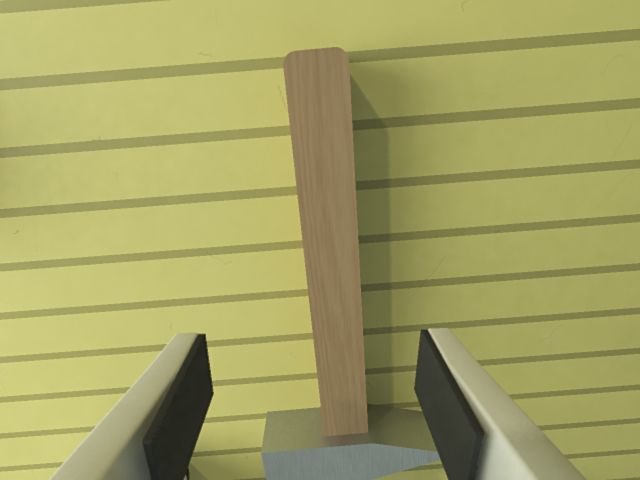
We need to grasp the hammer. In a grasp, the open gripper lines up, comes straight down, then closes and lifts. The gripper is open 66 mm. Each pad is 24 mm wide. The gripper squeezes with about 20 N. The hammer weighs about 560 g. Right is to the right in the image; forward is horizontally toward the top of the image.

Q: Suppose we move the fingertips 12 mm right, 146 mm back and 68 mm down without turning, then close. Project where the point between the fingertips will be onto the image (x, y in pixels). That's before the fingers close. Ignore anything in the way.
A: [332, 476]

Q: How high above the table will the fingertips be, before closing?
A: 7 mm

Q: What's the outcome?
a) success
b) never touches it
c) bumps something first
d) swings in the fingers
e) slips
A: b

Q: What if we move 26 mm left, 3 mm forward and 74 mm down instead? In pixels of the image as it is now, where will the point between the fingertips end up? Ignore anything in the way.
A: [263, 263]

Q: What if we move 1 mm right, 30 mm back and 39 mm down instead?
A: [316, 359]
